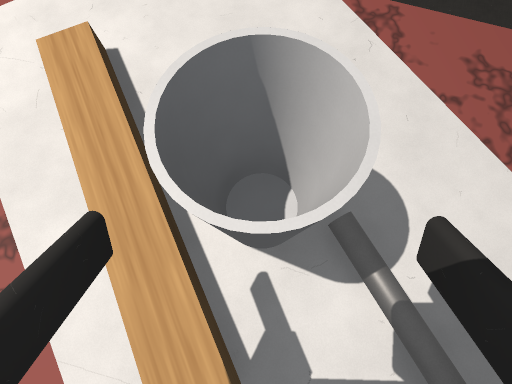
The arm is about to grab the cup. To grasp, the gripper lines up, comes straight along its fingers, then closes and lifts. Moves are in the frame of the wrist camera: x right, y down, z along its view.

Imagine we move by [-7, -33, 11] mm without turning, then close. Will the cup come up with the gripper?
Yes

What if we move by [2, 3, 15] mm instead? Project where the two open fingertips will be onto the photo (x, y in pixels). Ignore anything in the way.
[136, 236] and [403, 241]
